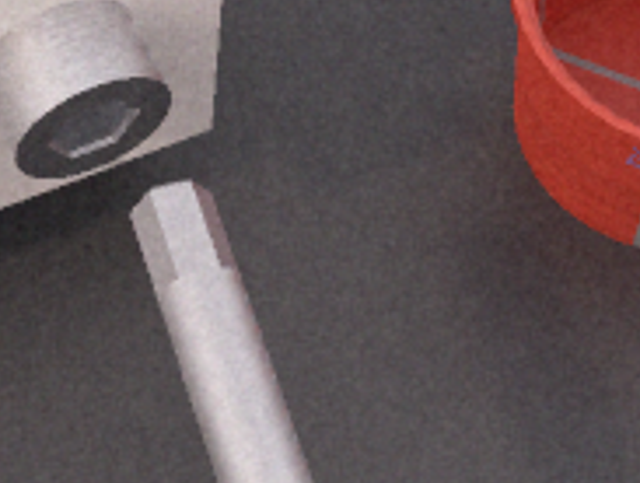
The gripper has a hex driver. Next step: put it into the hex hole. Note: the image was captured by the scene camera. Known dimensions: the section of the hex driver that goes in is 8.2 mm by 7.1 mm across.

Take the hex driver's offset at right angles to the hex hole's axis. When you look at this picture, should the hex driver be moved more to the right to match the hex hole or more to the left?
left
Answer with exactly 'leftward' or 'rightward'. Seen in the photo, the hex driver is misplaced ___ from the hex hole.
rightward
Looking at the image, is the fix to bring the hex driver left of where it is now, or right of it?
The fix is to bring it left.
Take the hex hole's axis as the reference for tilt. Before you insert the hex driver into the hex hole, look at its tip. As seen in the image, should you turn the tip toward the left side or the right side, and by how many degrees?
The left side, 7 degrees
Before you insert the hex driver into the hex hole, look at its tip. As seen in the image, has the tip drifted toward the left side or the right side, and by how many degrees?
The right side, 7 degrees
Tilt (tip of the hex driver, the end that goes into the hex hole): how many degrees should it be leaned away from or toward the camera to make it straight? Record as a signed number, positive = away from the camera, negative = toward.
-3°
